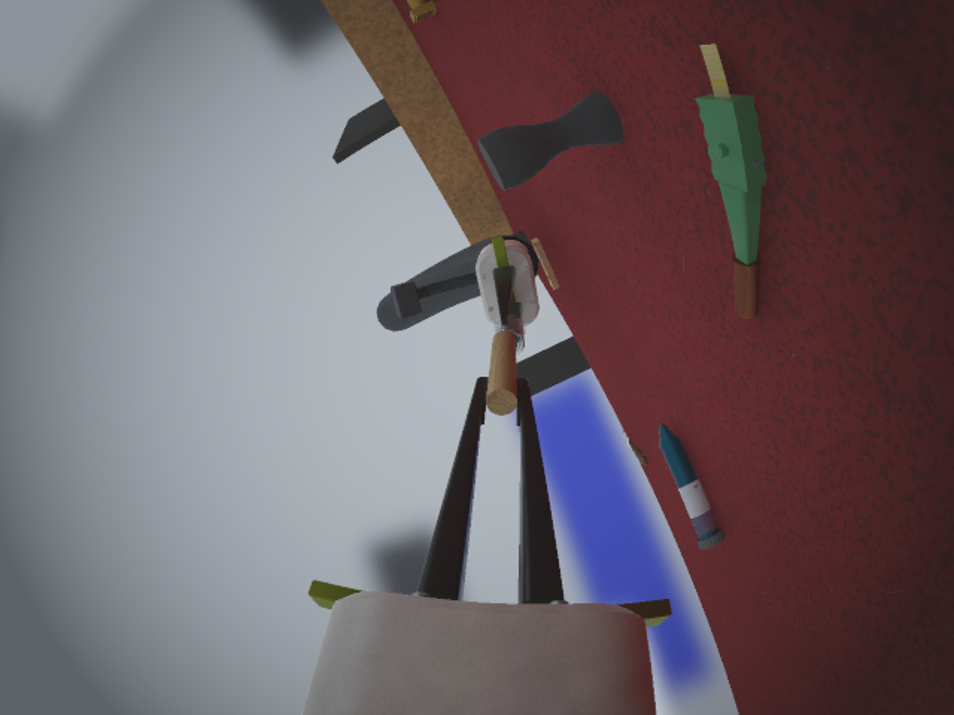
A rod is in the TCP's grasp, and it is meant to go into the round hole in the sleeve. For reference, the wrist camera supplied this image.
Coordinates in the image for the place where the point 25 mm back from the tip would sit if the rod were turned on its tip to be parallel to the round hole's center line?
[503, 358]
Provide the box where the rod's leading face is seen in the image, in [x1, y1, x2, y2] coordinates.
[492, 330, 515, 351]
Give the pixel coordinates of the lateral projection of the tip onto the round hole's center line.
[509, 348]
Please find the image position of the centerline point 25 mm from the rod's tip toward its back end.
[503, 358]
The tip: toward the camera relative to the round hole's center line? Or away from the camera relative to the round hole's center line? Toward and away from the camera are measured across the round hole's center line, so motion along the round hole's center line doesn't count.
Toward
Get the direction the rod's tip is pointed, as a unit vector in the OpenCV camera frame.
[0.08, -0.44, 0.89]
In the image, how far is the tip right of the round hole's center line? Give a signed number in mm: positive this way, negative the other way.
-4
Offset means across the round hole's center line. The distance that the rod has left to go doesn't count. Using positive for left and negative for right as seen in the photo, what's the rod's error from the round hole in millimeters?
+4 mm
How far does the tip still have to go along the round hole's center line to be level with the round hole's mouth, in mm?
7 mm
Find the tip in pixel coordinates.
[504, 341]
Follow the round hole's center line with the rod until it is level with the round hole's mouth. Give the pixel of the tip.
[504, 337]
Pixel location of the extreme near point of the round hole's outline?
[510, 333]
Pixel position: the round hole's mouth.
[509, 344]
